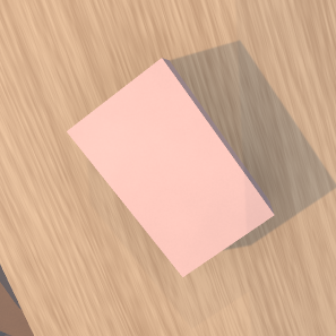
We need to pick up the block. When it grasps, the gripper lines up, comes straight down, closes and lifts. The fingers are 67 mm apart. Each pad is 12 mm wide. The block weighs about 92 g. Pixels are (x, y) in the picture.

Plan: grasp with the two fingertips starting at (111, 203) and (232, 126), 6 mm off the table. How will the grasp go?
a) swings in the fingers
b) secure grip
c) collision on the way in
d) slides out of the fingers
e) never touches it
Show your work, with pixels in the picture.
Way in: clear.
The fingers overlap it by 20 mm from their tips.
Width at the pads: 49 mm
Once gripped, the pads press on it head-on.
Weight: about 92 g
Center of mass: (176, 169), 2 mm horizontally from the middle of where it's gripped
The pads can hold that.
Answer: b
